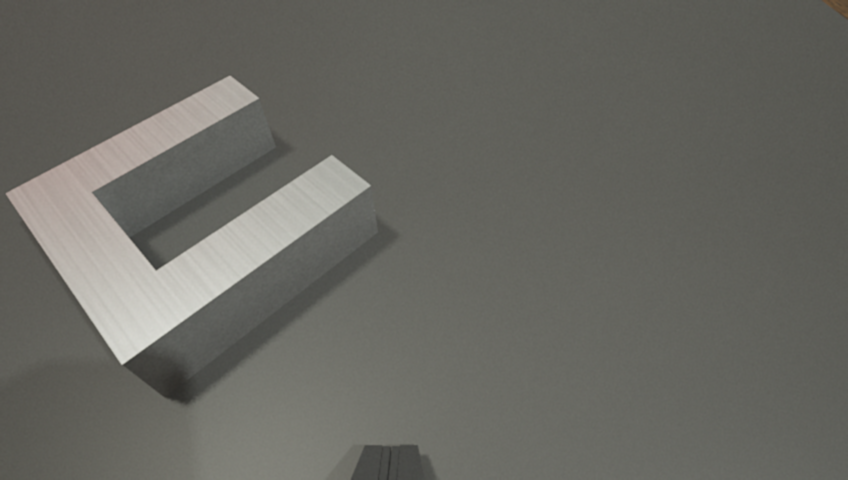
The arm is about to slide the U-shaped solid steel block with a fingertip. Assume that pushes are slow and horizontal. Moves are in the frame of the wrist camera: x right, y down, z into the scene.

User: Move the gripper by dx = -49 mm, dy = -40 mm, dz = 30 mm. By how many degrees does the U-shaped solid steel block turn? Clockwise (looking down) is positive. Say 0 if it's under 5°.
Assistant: 0

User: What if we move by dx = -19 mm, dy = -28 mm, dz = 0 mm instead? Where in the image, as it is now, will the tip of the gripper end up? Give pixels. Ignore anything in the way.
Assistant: (309, 330)
